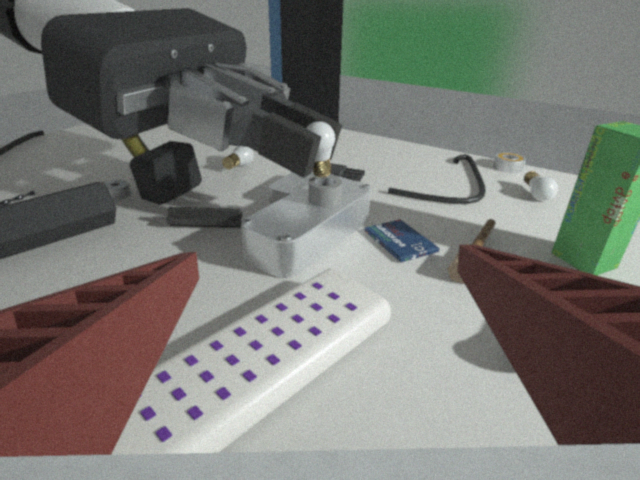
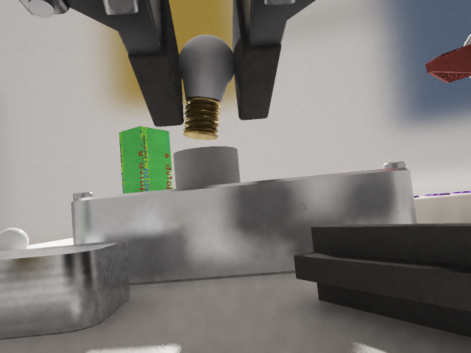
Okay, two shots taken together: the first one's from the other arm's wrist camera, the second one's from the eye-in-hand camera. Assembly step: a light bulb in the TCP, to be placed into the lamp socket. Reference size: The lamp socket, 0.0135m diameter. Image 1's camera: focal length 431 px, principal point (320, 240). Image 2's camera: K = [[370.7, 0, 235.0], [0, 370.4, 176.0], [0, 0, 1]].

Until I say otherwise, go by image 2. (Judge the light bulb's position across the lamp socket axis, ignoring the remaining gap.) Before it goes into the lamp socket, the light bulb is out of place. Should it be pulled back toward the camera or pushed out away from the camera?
Pushed out

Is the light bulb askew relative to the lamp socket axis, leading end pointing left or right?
Left

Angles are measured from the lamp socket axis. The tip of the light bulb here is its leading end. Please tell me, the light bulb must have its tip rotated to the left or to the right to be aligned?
To the right.

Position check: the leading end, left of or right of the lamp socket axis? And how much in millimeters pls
Left, 1 mm

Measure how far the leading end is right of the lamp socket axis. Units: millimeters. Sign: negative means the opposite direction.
-1
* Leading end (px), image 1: (322, 173)
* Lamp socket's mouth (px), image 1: (325, 181)
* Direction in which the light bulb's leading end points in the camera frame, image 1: [0.08, 0.77, 0.63]
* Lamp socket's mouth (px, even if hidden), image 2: (205, 152)
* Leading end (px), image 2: (200, 136)
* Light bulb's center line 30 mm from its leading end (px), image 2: (208, 49)
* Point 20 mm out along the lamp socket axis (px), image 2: (200, 94)
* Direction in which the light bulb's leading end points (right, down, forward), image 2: [-0.08, 0.99, -0.08]
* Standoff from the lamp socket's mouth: 5 mm
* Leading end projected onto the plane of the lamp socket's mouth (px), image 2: (201, 151)
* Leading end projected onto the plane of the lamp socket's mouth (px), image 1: (321, 180)

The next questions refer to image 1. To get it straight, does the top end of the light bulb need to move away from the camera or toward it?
Away

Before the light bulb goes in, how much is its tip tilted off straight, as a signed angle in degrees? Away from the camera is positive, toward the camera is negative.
+8°

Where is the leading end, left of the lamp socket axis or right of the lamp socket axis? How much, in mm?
Left, 2 mm
